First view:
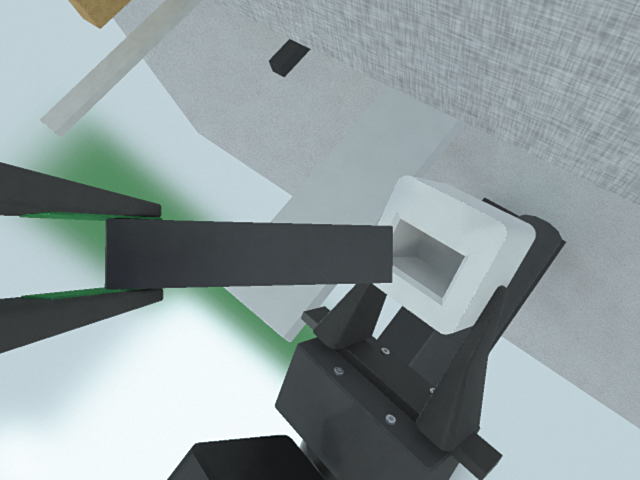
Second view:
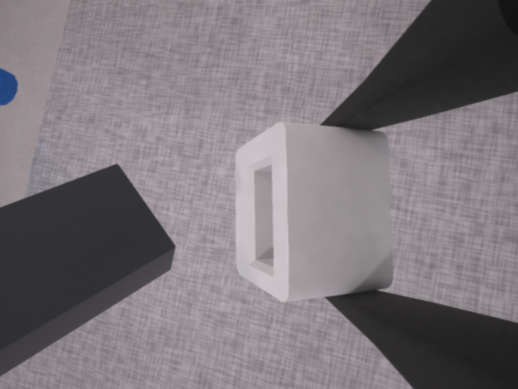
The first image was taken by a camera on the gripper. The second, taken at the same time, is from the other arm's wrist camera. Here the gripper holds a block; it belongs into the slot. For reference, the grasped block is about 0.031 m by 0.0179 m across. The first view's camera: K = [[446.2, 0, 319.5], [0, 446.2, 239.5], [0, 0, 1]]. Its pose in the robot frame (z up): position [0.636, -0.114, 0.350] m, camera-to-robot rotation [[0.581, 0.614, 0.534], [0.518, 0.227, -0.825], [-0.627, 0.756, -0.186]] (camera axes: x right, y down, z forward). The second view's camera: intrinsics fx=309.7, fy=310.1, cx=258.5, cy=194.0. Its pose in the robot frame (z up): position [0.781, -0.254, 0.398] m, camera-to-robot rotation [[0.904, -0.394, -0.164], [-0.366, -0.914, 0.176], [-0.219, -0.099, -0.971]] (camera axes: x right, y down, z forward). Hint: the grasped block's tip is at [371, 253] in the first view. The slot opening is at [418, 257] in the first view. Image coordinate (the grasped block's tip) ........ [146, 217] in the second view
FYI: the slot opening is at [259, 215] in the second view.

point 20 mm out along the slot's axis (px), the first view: [392, 258]

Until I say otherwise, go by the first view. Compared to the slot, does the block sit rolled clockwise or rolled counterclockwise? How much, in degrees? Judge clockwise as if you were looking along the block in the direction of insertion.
counterclockwise, 28°

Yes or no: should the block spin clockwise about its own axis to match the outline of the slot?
yes
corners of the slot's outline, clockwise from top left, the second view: [249, 170], [269, 162], [271, 269], [250, 260]
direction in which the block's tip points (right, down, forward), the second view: [0.73, -0.42, 0.54]
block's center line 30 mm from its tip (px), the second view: [34, 273]
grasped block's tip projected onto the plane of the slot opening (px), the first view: [420, 251]
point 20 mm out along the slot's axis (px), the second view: [198, 216]
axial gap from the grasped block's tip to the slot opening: 35.5 mm

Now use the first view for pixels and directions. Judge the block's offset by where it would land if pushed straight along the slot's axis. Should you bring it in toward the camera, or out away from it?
Out away from it

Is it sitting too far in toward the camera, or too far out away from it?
Too far in toward the camera

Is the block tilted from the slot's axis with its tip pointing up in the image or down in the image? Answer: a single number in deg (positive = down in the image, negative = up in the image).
2
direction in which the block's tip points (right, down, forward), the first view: [0.94, 0.01, 0.34]
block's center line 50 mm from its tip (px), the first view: [225, 252]

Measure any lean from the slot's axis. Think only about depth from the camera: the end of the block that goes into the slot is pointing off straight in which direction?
Toward the camera

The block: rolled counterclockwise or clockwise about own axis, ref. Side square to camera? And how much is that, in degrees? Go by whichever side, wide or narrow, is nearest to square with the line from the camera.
clockwise, 1°
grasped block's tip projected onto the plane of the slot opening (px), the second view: [256, 215]

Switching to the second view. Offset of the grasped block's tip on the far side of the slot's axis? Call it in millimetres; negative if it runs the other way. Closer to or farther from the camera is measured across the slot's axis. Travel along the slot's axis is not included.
2.6

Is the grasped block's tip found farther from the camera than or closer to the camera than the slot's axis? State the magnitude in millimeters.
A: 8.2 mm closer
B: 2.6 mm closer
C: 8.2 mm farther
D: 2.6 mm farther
D
